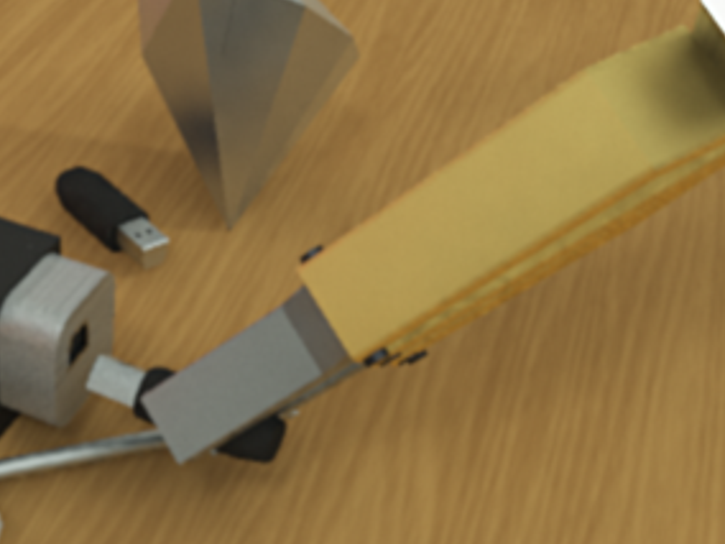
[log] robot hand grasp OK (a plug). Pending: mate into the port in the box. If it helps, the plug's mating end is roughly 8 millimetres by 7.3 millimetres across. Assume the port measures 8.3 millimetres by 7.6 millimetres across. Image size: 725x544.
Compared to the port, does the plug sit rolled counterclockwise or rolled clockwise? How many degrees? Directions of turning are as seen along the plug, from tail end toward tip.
Hard to tell from this view: somewhere between 47° clockwise and 15° clockwise. I'd look again from closer, or from another side.
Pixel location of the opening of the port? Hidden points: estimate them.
(78, 343)
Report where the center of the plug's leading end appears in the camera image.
(98, 371)
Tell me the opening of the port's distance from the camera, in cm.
27.0 cm
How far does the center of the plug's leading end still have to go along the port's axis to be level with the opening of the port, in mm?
5.9 mm
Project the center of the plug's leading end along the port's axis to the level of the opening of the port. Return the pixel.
(73, 362)
